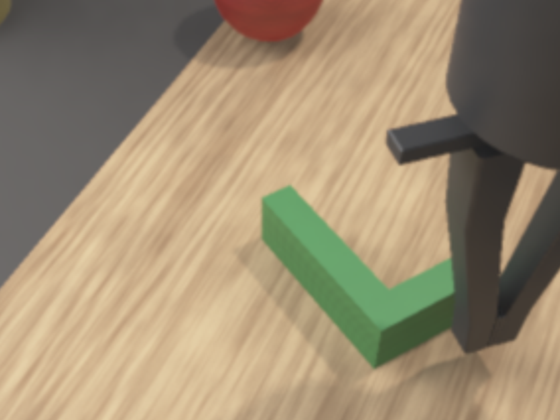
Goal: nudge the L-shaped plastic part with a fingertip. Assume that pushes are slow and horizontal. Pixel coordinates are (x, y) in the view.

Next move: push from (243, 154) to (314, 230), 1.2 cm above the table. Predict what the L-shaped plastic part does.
It slides along with almost no turn.
